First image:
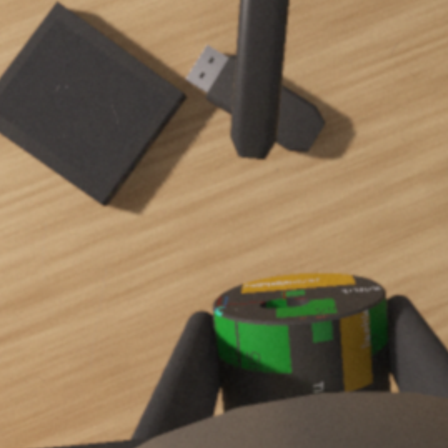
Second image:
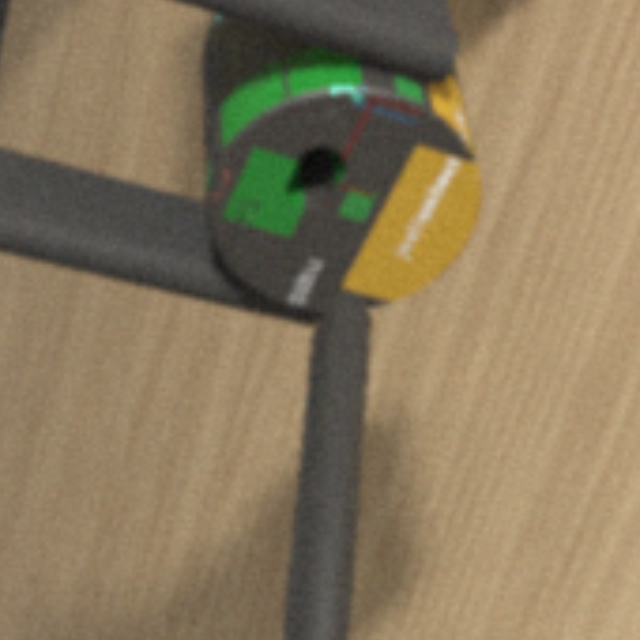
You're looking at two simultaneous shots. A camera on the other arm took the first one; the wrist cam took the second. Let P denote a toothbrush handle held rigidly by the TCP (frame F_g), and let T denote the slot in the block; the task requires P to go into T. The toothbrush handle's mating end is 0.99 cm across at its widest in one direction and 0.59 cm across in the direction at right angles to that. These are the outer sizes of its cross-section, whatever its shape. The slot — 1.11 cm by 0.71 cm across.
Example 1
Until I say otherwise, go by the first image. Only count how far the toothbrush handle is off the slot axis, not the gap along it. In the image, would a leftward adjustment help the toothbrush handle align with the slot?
No

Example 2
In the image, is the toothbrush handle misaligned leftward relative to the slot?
Yes

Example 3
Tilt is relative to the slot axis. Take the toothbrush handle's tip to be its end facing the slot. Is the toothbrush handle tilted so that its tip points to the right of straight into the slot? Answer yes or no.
no

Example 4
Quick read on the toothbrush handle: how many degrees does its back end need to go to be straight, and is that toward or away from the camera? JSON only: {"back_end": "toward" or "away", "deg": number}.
{"back_end": "away", "deg": 5}

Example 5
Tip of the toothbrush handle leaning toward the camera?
No
